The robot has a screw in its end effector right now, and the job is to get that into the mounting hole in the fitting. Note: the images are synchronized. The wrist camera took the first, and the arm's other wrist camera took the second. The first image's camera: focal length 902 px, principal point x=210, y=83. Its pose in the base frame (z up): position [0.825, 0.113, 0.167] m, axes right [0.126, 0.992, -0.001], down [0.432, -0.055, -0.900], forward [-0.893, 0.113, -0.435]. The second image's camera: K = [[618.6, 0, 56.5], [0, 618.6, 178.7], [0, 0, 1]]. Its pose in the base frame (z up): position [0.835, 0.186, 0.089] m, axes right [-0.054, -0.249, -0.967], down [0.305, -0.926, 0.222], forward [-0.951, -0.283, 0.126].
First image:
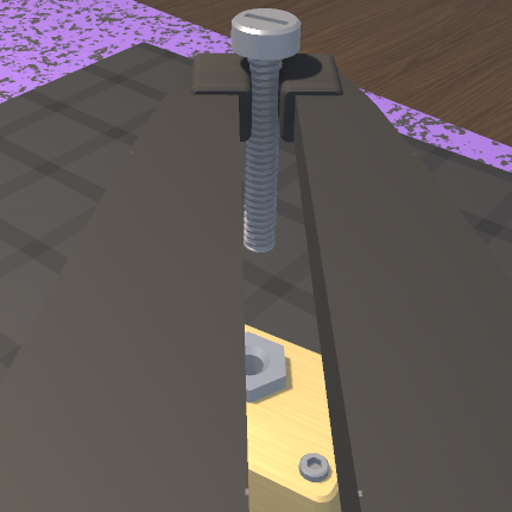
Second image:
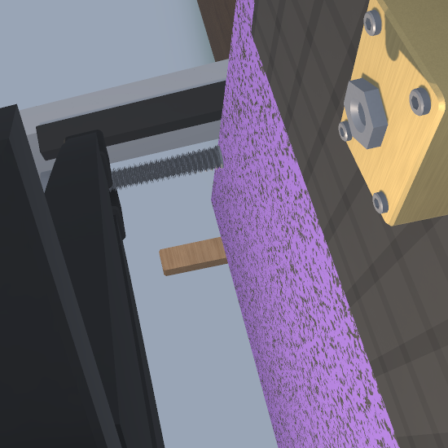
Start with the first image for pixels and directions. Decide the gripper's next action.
Move the screw 1.4 mm to the left and 8.0 mm further from the camera. Then guide it straight in.

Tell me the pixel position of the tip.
x=259, y=244

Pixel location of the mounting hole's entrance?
x=248, y=359

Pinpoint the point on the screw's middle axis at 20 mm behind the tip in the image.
x=262, y=148

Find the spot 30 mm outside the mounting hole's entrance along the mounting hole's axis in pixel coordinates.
x=251, y=241

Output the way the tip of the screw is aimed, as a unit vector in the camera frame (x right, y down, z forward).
[0.00, 0.91, 0.42]

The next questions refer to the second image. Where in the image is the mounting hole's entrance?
x=357, y=115

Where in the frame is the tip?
x=221, y=156

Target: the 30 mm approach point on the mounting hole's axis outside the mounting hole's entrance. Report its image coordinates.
x=235, y=143

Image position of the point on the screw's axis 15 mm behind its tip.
x=159, y=169

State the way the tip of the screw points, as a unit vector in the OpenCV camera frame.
[0.97, -0.21, -0.14]

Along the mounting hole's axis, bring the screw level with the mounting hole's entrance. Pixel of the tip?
x=371, y=122

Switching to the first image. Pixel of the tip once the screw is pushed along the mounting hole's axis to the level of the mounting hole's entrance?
x=255, y=388

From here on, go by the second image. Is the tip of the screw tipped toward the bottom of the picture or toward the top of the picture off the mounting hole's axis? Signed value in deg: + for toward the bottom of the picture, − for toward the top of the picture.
+1

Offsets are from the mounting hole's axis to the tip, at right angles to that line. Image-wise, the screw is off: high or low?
Low

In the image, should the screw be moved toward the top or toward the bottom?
Top
